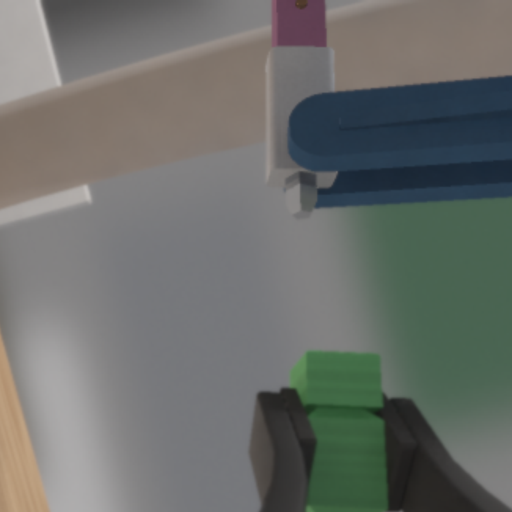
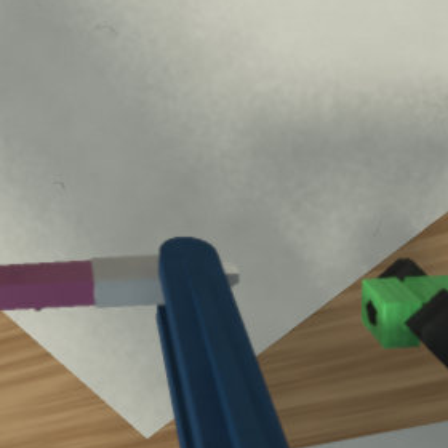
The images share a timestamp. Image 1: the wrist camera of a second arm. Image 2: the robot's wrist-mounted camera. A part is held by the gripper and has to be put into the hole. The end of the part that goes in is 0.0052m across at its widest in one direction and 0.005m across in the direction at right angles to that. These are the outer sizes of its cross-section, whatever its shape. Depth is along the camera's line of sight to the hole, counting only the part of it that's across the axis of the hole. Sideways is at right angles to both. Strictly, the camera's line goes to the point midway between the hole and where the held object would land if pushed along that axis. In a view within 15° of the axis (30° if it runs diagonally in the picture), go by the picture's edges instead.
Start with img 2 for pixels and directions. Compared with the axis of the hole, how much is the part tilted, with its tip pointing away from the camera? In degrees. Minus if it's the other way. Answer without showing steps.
0
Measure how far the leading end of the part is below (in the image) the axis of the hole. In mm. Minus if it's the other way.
-9
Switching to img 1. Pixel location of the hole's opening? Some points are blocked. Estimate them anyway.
[332, 361]
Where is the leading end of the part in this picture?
[302, 215]
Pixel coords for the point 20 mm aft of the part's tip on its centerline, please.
[300, 113]
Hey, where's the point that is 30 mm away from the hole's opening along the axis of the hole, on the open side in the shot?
[327, 181]
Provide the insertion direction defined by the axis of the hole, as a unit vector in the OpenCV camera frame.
[-0.05, 0.96, -0.27]
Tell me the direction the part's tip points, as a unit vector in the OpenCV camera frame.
[-0.05, 0.96, -0.26]
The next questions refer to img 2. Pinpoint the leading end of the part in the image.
[237, 274]
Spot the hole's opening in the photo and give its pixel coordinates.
[371, 313]
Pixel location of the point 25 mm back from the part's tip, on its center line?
[122, 280]
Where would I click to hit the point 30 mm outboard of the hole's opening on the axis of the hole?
[234, 319]
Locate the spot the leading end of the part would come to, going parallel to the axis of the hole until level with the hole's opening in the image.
[369, 268]
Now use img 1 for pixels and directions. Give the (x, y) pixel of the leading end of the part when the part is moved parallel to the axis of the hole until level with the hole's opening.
[305, 377]
